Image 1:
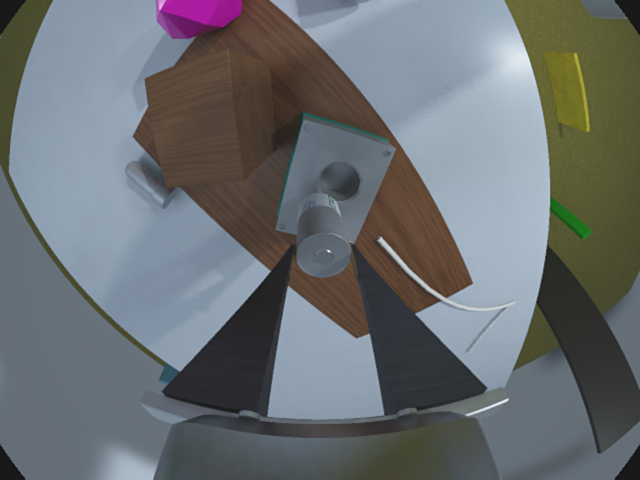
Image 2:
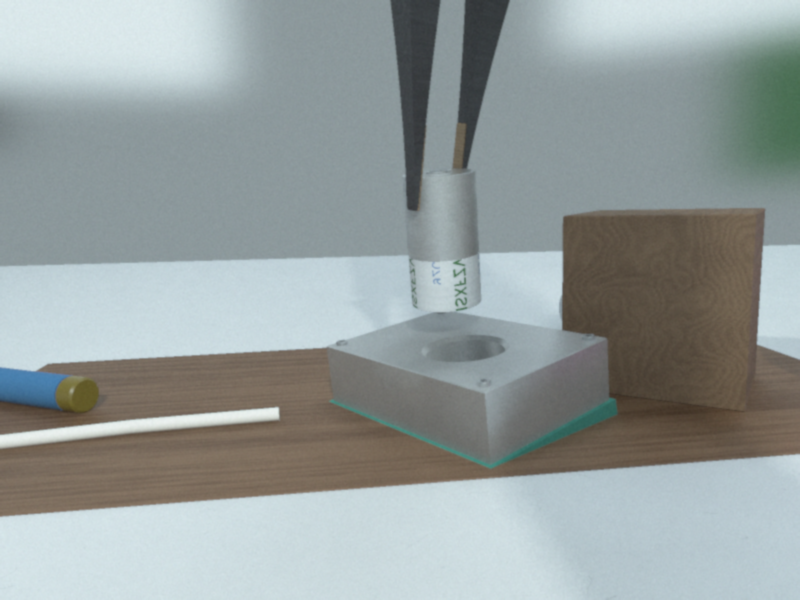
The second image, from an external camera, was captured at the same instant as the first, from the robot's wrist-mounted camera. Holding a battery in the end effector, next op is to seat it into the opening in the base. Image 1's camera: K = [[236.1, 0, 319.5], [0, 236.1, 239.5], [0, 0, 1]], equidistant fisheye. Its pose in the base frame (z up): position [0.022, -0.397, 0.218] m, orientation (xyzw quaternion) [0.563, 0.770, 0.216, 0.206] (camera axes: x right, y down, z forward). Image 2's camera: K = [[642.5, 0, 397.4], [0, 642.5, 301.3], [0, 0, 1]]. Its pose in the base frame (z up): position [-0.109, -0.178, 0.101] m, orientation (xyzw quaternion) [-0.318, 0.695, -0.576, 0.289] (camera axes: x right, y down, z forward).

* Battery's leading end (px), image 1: (318, 211)
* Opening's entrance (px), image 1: (339, 183)
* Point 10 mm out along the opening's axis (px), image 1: (340, 188)
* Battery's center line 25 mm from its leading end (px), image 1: (320, 226)
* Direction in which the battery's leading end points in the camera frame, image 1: [-0.06, -0.54, 0.84]
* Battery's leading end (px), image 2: (446, 301)
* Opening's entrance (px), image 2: (465, 347)
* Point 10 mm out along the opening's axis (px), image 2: (463, 325)
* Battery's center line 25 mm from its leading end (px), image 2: (443, 250)
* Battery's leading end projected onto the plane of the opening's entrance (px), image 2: (449, 333)
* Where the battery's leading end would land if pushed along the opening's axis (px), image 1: (318, 203)
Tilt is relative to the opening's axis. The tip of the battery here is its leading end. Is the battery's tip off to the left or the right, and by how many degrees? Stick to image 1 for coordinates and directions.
The left, 3°
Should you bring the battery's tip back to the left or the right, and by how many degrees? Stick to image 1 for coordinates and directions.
The right, 3°
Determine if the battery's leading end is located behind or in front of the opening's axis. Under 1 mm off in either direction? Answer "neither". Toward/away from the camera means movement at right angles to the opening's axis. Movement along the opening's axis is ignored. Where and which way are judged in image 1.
Behind
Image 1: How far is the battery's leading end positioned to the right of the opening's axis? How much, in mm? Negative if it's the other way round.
-20
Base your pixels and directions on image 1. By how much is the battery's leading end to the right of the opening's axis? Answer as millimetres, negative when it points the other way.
-20
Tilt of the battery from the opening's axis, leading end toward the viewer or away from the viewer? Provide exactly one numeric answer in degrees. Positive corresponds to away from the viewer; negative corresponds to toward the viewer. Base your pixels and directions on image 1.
3
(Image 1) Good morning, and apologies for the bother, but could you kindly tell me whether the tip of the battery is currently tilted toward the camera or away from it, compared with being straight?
Away
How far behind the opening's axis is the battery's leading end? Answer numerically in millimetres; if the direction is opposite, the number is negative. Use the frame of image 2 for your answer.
25
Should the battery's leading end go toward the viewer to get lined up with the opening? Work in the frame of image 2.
Yes
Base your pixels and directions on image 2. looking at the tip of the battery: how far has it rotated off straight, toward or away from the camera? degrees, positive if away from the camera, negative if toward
+4°
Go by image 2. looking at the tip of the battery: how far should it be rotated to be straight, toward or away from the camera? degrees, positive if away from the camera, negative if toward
-4°
